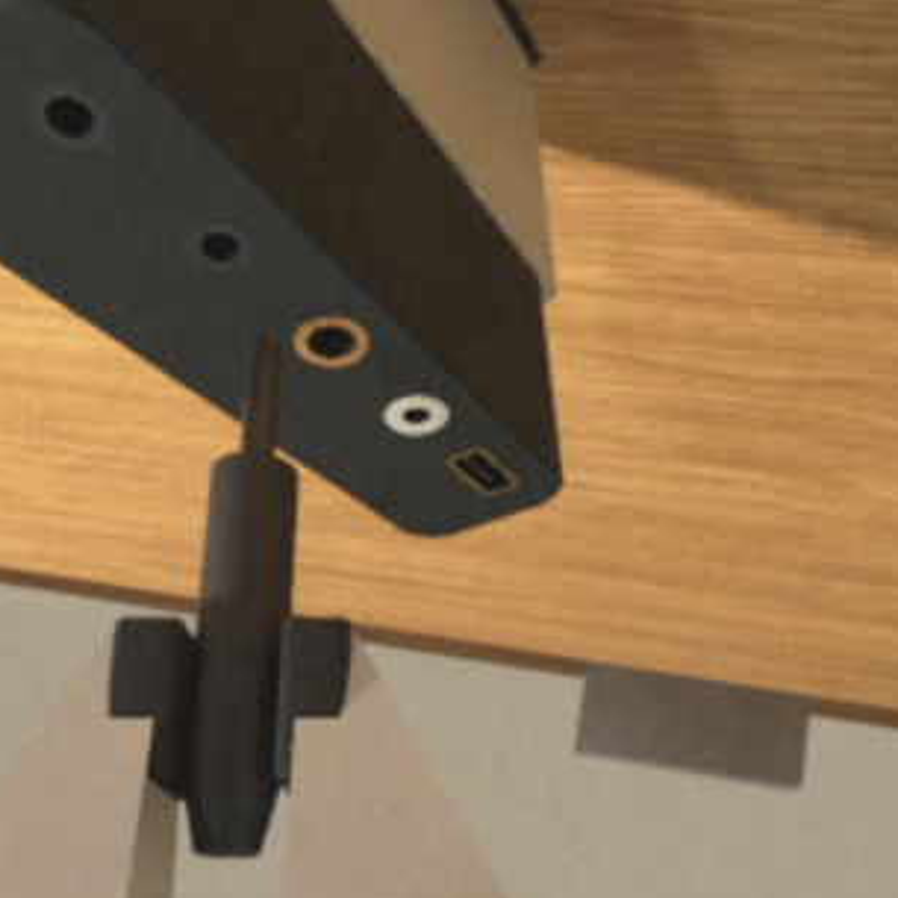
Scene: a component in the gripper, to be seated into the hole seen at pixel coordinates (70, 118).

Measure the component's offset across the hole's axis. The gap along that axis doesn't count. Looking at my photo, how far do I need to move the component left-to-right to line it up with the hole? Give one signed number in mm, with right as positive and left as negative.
-21.4 mm

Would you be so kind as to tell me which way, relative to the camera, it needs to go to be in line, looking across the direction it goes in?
Toward the camera

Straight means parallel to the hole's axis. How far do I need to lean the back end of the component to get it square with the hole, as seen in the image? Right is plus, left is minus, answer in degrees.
3°

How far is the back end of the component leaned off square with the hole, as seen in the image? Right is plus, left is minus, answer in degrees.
-3°
